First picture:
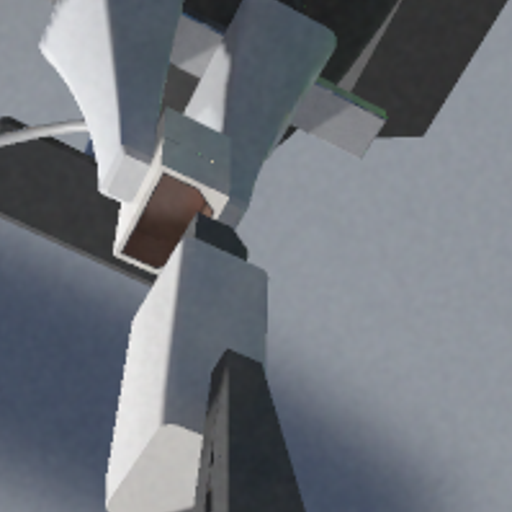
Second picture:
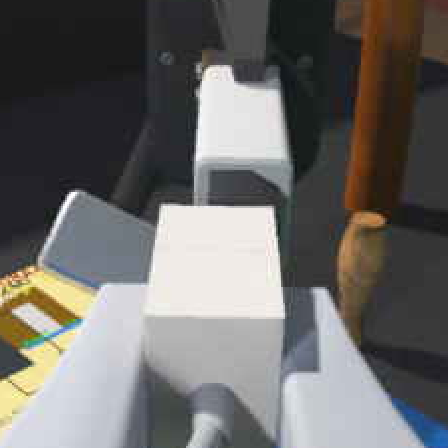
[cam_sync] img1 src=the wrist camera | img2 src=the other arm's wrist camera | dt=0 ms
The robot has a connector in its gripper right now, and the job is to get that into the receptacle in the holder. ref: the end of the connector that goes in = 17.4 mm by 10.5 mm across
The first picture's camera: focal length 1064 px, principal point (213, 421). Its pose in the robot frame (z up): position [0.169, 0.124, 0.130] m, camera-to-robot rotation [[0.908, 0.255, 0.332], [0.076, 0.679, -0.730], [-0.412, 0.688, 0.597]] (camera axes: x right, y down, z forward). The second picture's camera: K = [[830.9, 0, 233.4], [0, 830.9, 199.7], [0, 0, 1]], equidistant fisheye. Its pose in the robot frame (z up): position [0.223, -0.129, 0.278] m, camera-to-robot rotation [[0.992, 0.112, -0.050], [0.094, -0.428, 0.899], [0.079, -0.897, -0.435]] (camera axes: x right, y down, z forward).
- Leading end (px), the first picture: (202, 262)
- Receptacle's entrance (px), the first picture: (170, 226)
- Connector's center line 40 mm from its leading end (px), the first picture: (185, 436)
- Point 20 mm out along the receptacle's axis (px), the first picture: (164, 288)
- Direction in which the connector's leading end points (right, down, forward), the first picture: [0.05, -0.70, 0.71]
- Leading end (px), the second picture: (243, 252)
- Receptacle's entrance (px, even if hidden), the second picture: (215, 279)
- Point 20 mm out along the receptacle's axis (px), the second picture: (216, 209)
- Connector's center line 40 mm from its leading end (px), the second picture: (240, 134)
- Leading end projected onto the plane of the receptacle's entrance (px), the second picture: (245, 318)
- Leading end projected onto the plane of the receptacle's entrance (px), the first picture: (204, 210)
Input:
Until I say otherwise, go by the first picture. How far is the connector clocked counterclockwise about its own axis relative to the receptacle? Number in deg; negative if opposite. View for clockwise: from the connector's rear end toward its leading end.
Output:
0
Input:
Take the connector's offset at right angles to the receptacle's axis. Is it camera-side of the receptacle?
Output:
Yes.
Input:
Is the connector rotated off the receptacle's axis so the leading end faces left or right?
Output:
Right
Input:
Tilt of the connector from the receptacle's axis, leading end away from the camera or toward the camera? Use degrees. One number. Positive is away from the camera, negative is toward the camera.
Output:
-5
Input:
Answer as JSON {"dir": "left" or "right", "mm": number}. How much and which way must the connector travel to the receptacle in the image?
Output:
{"dir": "left", "mm": 6}
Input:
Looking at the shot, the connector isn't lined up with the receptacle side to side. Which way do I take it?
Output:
Left
